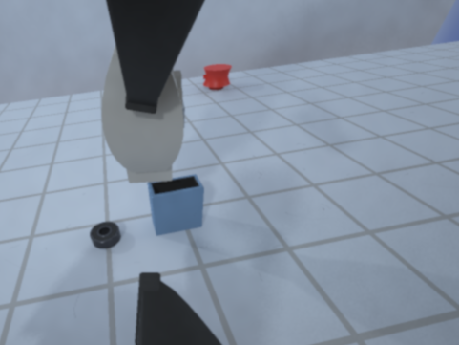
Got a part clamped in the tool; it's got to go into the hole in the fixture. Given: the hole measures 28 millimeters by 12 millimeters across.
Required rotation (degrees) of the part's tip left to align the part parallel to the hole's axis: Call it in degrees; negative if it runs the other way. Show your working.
Tip at (150, 177)
30 mm back along its center line: (145, 130)
If it were straight, that would be at (144, 127)
The difference has a component of 1.0 px right
At about 1.94 px/mm, that's 1.0 / 1.94 = 0.5 mm
Its upper end leans asin(0.5 / 30) = 1° that way, so its tip points left
=> -1
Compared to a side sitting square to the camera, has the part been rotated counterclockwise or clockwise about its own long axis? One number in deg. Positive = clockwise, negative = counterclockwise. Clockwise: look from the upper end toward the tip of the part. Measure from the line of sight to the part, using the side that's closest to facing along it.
3
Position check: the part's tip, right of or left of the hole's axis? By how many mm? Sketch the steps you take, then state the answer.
Tip at (150, 177), hole at (174, 184)
Gap along the axis ≈ 9.1 mm
Pushed straight in, it lands at (152, 189)
Its miss has a component of 23.1 px left
Scale that way ≈ 1.58 px/mm
Offset = 23.1 / 1.58 = 14.6 mm
=> Left, 14.6 mm
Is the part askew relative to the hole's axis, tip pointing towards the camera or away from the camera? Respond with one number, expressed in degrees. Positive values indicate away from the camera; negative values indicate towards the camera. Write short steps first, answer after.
Tip at (150, 177)
30 mm back along its center line: (145, 130)
If it were straight, that would be at (144, 127)
The difference has a component of 2.6 px towards the camera
At about 0.77 px/mm, that's 2.6 / 0.77 = 3.4 mm
Its upper end leans asin(3.4 / 30) = 7° that way, so its tip points away from the camera
=> 7
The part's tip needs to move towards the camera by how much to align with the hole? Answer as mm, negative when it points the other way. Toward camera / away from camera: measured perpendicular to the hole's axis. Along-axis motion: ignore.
-3.2
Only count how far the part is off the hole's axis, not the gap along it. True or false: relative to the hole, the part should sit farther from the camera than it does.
True
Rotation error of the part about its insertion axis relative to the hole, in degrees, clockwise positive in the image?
+10
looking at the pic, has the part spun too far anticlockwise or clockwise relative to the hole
clockwise
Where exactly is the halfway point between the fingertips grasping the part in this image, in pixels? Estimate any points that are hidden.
(142, 94)
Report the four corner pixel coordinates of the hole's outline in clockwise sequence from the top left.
(151, 183), (193, 176), (199, 186), (155, 194)
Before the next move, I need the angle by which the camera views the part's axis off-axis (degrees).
52°
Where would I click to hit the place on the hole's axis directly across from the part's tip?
(174, 172)
